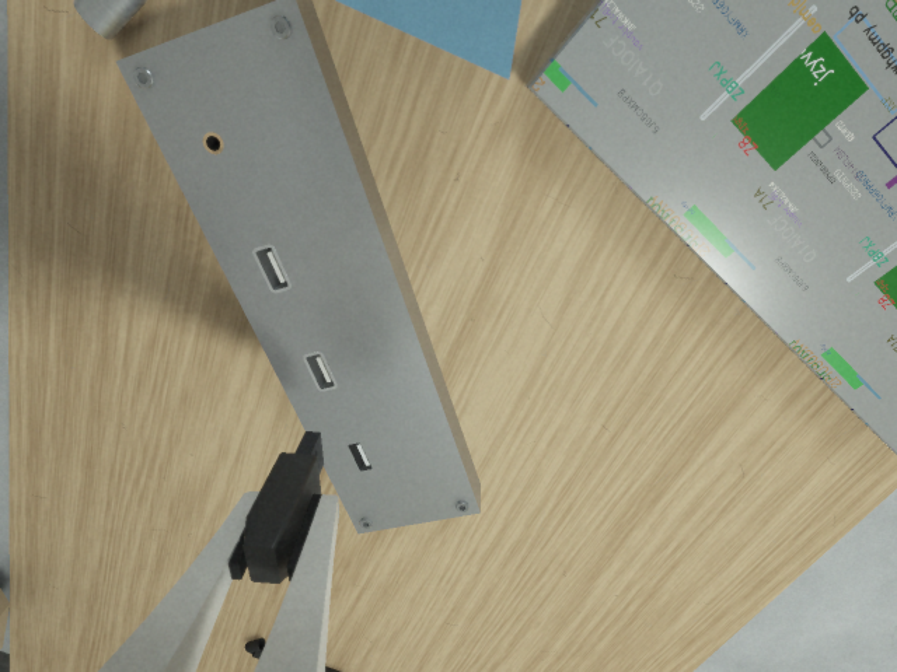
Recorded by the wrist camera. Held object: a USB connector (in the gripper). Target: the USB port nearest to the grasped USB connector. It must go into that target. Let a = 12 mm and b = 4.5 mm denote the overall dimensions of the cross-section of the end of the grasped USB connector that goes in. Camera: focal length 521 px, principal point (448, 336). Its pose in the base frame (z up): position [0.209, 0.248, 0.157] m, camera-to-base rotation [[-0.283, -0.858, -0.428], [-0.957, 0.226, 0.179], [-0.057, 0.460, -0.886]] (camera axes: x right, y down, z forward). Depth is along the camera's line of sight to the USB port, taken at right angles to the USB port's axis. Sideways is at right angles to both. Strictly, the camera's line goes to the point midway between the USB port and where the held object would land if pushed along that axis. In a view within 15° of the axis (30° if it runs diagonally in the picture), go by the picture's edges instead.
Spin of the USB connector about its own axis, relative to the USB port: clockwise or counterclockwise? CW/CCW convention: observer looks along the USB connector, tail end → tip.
Clockwise

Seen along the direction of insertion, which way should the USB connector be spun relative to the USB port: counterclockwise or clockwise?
It should be spun counterclockwise.

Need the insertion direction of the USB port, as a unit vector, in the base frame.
[0.00, 0.00, -1.00]

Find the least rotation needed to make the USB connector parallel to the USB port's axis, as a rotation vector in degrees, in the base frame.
[1, 0, 0]

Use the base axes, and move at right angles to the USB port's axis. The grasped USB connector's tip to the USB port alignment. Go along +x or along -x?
+x

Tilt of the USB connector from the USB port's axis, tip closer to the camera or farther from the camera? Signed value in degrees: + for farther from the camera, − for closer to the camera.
-0.8

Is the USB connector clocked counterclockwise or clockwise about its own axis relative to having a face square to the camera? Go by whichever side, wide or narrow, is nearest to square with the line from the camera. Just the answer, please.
Counterclockwise

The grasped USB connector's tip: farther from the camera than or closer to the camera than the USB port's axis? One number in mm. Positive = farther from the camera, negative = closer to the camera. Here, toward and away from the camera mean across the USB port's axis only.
+6.5

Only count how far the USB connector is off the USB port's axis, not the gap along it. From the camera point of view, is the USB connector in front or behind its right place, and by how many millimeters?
Behind, 6.5 mm

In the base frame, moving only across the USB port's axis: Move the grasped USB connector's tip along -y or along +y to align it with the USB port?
+y

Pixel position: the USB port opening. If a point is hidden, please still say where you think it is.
(320, 371)

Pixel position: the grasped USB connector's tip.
(315, 447)

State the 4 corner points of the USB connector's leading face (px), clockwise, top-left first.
(305, 430), (320, 431), (324, 463), (309, 462)

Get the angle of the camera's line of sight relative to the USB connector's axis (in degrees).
43.7°

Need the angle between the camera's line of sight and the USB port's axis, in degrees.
35.5°

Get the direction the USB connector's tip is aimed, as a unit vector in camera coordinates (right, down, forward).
[0.07, -0.47, 0.88]

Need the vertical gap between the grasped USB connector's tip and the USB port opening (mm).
25.9 mm

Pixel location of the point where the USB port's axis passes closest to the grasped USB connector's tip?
(295, 419)

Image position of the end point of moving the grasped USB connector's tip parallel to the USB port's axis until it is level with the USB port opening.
(337, 397)

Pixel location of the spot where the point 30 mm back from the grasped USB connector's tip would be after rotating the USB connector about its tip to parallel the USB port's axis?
(279, 529)
